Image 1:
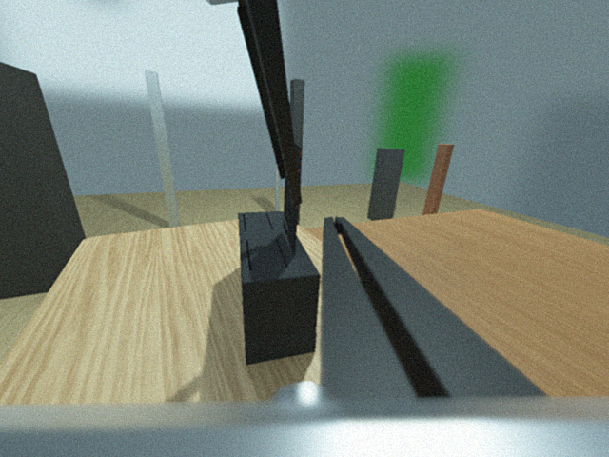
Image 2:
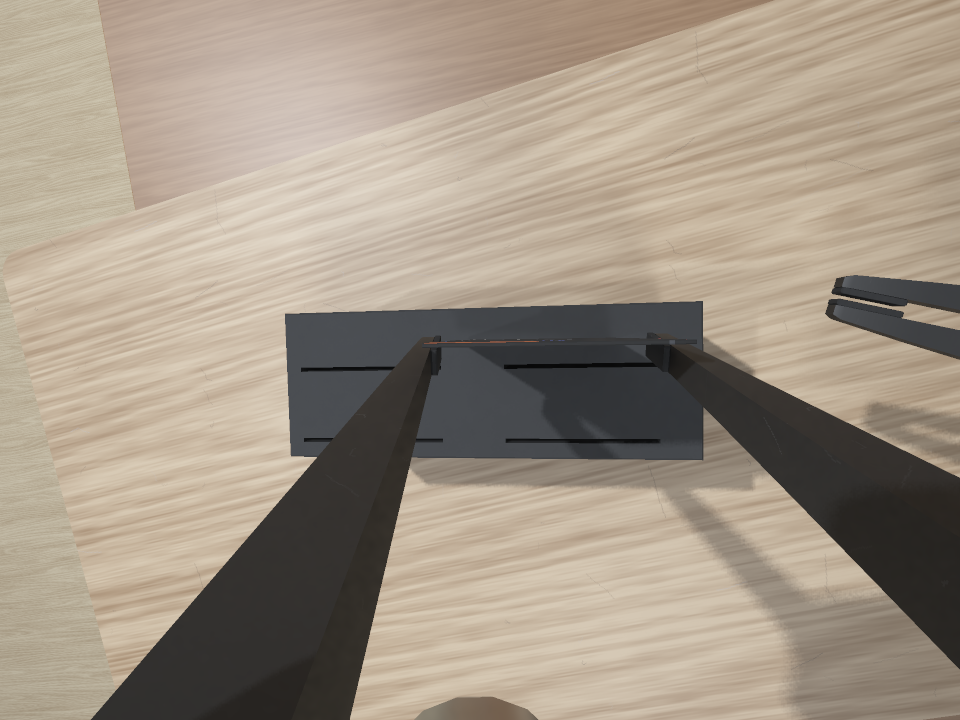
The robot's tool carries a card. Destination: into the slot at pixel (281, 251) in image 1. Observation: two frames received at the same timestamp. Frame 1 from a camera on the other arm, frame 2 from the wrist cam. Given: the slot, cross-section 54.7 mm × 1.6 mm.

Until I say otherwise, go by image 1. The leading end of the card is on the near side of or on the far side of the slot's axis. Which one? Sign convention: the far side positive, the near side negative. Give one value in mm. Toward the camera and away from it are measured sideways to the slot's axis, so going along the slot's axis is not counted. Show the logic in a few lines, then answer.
Leading end at (288, 240), slot at (281, 251)
Gap along the axis ≈ 2.6 mm
Pushed straight in, it lands at (288, 242)
Its miss has a component of 8.6 px to the far side
Scale that way ≈ 0.49 px/mm
Offset = 8.6 / 0.49 = 17.6 mm
Answer: 17.6

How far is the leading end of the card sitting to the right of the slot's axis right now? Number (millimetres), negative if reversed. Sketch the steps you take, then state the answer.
Leading end at (288, 240), slot at (281, 251)
Gap along the axis ≈ 2.6 mm
Pushed straight in, it lands at (288, 242)
Its miss has a component of 7.1 px right
Scale that way ≈ 1.13 px/mm
Offset = 7.1 / 1.13 = 6.3 mm
Answer: 6.3

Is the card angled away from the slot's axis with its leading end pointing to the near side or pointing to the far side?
far side

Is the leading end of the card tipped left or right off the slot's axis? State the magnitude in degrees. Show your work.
Leading end at (288, 240)
30 mm back along its center line: (289, 209)
If it were straight, that would be at (289, 208)
The difference has a component of 0.8 px right
At about 1.16 px/mm, that's 0.8 / 1.16 = 0.7 mm
Its tail end leans asin(0.7 / 30) = 1° that way, so its leading end points left
Answer: left, 1°

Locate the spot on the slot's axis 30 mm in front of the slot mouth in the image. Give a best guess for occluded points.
(281, 217)

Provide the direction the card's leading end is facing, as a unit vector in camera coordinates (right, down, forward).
[-0.07, 0.89, 0.44]

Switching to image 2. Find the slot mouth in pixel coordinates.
(580, 365)

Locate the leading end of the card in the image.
(534, 340)

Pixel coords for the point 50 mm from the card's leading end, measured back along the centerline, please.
(544, 341)

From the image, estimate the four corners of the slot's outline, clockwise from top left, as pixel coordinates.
(506, 364), (657, 362), (657, 366), (506, 368)

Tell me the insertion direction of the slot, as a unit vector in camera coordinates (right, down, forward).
[0.14, -0.05, 0.99]

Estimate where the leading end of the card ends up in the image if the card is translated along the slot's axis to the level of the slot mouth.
(535, 339)

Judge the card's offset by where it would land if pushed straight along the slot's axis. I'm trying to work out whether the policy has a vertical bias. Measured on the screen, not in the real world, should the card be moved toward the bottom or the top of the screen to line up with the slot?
Bottom

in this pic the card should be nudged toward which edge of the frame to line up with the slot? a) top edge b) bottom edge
b
